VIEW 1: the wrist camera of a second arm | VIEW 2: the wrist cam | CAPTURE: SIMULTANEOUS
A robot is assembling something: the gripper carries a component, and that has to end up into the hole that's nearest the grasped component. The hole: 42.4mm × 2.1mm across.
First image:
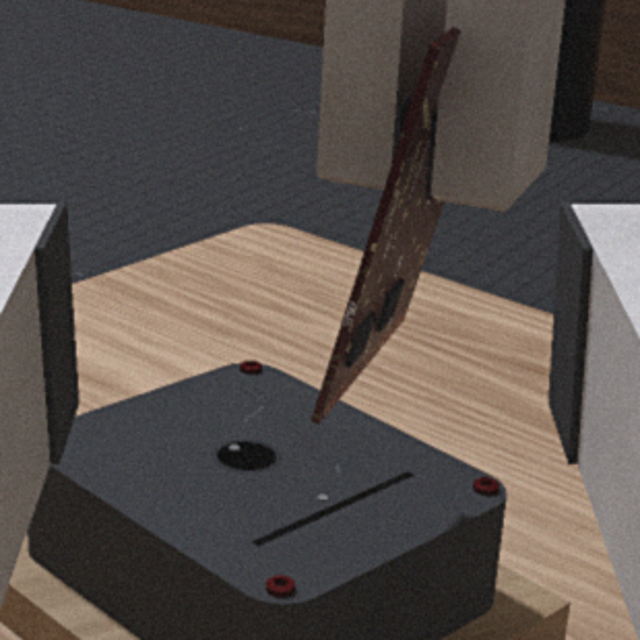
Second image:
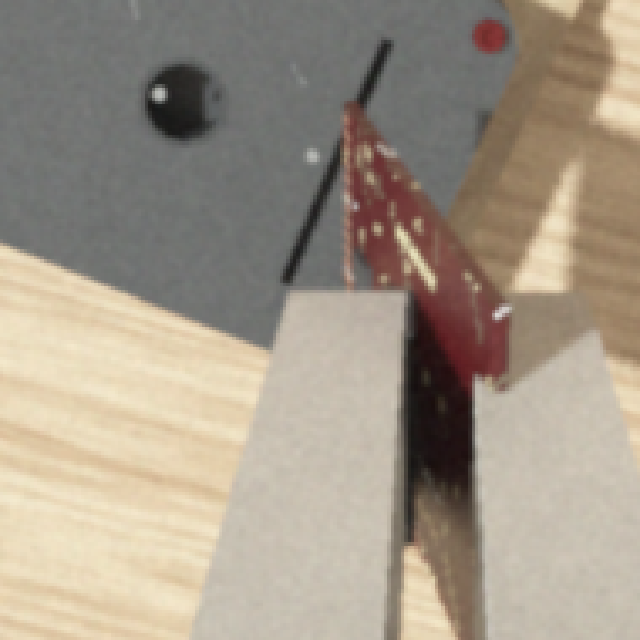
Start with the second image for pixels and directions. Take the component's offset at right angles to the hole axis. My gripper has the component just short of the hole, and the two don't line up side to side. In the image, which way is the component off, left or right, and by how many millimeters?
Right, 4.1 mm
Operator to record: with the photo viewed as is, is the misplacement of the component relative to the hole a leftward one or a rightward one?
Rightward
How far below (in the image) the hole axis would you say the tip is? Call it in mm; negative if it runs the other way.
4.7
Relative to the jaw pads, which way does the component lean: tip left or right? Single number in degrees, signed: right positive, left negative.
-14.1
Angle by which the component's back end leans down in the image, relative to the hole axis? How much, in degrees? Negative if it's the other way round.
4.8
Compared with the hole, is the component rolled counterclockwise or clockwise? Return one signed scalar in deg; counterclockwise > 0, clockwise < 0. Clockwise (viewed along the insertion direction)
23.4
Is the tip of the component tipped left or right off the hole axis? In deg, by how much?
13.9° left
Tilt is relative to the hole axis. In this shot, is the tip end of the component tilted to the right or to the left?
It's tilted to the left.
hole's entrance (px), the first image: (336, 507)
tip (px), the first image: (360, 368)
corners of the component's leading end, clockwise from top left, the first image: (396, 318), (403, 321), (319, 425), (310, 421)
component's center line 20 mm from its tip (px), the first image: (390, 275)
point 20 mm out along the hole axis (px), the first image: (343, 413)
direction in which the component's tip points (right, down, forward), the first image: [-0.25, 0.82, 0.51]
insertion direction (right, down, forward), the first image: [-0.06, 0.93, 0.37]
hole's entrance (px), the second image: (335, 164)
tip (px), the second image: (351, 251)
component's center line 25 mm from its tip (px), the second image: (391, 324)
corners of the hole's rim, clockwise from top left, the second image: (382, 37), (394, 43), (291, 286), (278, 281)
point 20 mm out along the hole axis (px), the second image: (326, 196)
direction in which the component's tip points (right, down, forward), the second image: [-0.24, -0.42, 0.87]
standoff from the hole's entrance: 32.1 mm
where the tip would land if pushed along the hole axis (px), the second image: (362, 194)
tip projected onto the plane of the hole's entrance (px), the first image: (347, 523)
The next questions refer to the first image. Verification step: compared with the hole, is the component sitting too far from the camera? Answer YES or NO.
NO
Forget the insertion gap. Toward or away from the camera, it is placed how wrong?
Too much toward the camera
